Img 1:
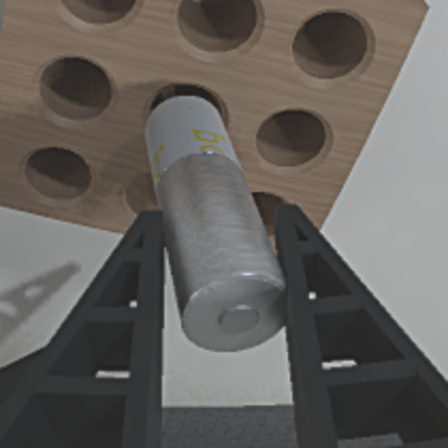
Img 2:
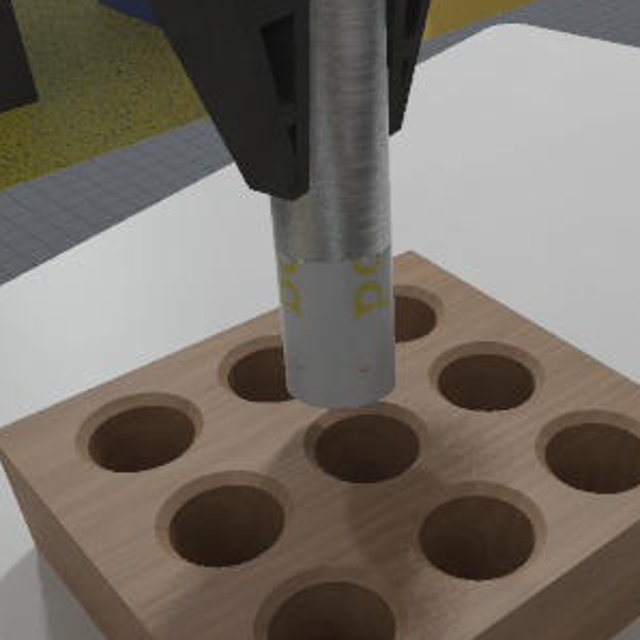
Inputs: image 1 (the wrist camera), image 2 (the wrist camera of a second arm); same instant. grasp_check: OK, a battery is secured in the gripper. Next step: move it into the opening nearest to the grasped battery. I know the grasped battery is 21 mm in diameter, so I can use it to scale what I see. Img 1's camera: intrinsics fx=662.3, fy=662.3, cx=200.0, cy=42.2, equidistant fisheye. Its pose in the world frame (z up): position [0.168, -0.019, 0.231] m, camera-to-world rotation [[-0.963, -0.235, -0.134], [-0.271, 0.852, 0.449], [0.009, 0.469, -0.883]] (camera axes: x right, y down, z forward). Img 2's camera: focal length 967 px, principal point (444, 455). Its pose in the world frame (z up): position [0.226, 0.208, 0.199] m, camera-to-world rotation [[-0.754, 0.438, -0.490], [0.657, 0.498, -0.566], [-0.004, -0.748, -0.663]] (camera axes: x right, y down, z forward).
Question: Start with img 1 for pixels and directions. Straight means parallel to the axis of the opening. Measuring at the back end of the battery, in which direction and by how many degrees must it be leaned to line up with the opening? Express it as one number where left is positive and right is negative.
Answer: +9°
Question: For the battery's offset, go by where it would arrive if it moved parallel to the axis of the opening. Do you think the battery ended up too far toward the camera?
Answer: Yes
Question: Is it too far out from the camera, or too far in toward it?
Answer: Too far in toward the camera, 5.0 mm.
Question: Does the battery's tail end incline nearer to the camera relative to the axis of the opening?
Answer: Yes
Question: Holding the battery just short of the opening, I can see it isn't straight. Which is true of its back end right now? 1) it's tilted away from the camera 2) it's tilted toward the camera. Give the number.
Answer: 2
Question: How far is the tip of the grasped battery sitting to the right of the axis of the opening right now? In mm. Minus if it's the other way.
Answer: -0.4
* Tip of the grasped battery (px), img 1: (183, 129)
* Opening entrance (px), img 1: (185, 119)
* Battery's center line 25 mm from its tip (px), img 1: (198, 181)
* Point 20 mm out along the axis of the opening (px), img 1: (184, 162)
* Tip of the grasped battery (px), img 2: (341, 384)
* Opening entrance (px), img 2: (366, 440)
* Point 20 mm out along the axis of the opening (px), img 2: (360, 358)
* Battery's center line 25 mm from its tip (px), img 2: (334, 261)
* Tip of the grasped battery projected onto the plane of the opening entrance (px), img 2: (346, 432)
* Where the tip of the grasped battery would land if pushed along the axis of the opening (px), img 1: (184, 105)
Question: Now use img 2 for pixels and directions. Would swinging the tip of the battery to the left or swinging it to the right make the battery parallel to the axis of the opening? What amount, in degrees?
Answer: 2° right
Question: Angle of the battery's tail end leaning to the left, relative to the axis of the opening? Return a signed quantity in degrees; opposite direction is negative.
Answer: -2
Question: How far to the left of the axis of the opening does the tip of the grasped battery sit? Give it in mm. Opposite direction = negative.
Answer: 4.0
